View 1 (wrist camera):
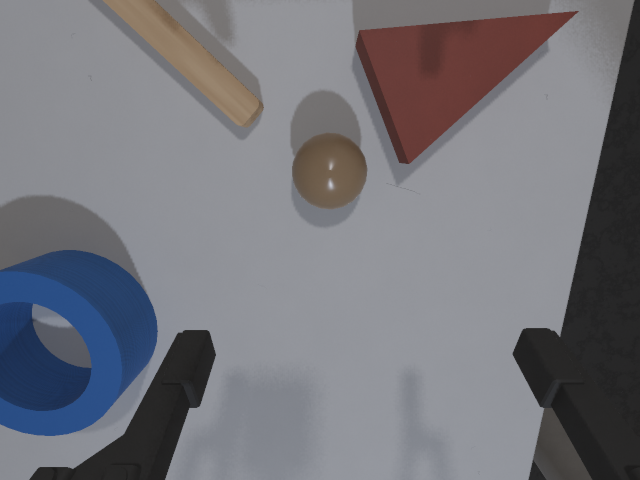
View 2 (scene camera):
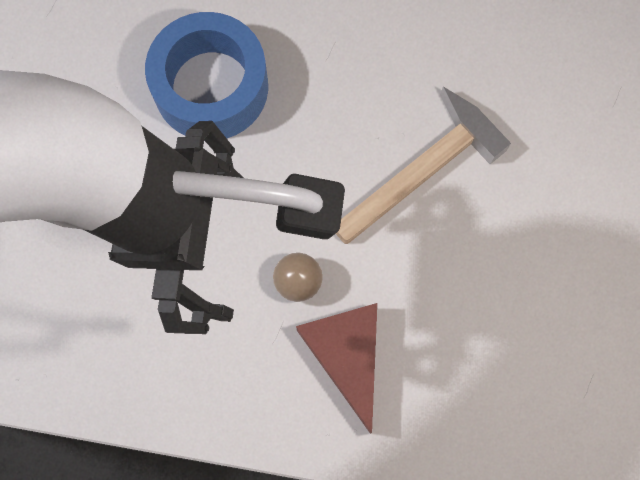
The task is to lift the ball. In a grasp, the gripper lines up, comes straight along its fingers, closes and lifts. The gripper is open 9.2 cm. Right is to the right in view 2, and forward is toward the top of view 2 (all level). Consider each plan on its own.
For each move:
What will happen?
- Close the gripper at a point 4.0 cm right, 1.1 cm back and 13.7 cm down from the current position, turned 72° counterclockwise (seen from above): A finger hits the triangular block on the way in.
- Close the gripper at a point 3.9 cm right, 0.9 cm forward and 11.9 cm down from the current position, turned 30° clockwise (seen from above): It's held firmly, and lifts cleanly.
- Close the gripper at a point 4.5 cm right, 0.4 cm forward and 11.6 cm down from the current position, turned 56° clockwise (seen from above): It's held firmly, and lifts cleanly.
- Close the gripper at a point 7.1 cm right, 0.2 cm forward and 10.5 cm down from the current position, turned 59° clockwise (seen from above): It slips out of the fingers as they lift.
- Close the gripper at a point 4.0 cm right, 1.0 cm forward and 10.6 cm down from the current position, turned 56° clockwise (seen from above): It slips out of the fingers as they lift.
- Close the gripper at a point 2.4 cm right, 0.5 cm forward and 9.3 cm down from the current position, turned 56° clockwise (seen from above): The fingers miss it, and close on air.
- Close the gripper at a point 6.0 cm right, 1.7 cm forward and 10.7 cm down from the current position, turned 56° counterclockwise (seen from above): It slips out as the fingers close.
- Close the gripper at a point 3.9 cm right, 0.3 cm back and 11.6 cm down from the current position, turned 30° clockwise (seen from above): It's held firmly, and lifts cleanly.
